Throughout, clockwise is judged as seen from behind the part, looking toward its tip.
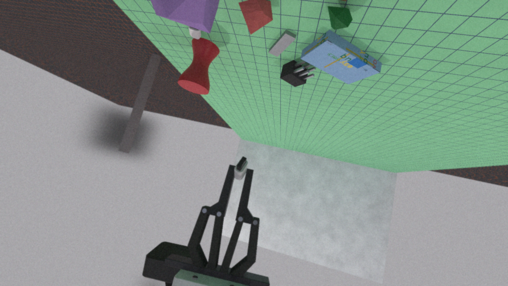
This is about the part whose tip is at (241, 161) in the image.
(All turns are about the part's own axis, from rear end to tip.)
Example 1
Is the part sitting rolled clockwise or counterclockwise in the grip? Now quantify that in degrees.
16° counterclockwise
